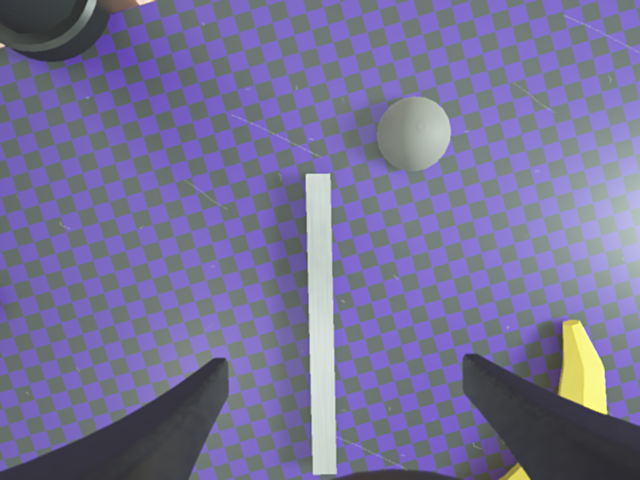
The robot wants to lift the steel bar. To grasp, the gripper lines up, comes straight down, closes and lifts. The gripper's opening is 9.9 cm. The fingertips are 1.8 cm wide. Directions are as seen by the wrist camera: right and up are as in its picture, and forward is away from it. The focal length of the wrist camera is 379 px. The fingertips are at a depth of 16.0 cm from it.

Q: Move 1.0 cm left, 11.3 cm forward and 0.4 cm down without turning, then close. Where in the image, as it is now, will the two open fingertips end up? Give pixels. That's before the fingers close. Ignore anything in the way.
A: [252, 325] and [389, 323]

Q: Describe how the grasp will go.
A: It's held firmly, and lifts cleanly.
